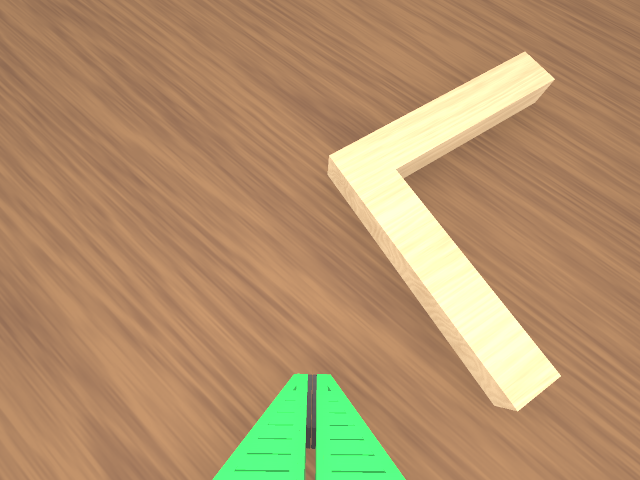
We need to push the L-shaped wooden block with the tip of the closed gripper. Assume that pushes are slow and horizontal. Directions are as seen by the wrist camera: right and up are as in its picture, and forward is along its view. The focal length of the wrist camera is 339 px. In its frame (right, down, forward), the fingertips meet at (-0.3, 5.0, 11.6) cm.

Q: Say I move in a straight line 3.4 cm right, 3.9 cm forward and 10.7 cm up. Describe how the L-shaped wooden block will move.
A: It slides, and turns clockwise by about 20° (seen from above).
